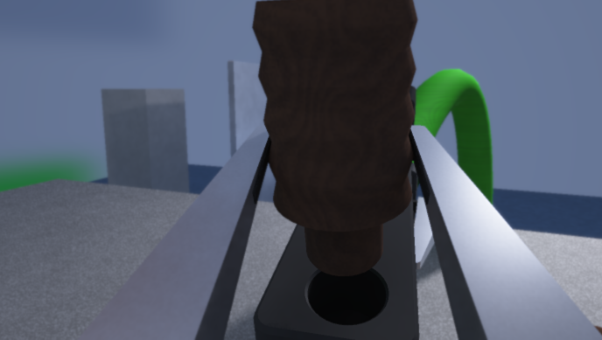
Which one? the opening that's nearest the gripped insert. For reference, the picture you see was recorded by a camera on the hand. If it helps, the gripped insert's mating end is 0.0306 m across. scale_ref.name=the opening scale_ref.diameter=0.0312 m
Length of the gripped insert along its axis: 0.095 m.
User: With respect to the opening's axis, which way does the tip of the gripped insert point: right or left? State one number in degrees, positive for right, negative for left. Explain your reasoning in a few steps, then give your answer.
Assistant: Tip at (344, 249)
50 mm back along its center line: (339, 133)
If it were straight, that would be at (345, 133)
The difference has a component of 5.8 px left
At about 2.84 px/mm, that's 5.8 / 2.84 = 2.0 mm
Its tail end leans asin(2.0 / 50) = 2° that way, so its tip points right
So: +2
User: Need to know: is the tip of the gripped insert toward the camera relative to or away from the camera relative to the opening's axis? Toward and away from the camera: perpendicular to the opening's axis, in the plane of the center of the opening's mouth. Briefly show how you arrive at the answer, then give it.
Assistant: Tip at (344, 249), opening at (346, 289)
Gap along the axis ≈ 14.2 mm
Pushed straight in, it lands at (344, 278)
Its miss has a component of 11.5 px away from the camera
Scale that way ≈ 1.85 px/mm
Offset = 11.5 / 1.85 = 6.2 mm
So: away
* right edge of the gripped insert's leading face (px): (381, 249)
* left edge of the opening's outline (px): (307, 288)
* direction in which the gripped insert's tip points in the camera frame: [0.04, 0.94, 0.34]
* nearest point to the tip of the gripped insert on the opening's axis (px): (347, 260)
